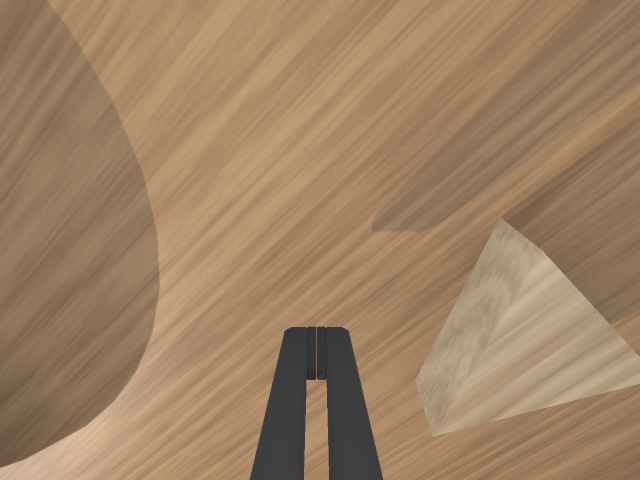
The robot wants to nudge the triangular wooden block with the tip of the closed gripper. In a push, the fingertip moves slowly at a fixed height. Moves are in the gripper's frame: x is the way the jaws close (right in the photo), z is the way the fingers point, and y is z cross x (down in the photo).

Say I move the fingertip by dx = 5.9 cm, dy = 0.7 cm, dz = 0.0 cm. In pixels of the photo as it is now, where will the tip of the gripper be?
(509, 350)

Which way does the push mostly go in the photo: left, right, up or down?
right

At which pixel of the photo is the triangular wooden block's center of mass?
(521, 336)

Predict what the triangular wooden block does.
It slides along with almost no turn.

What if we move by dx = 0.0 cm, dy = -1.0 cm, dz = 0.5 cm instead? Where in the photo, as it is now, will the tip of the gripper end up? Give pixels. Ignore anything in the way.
(316, 294)
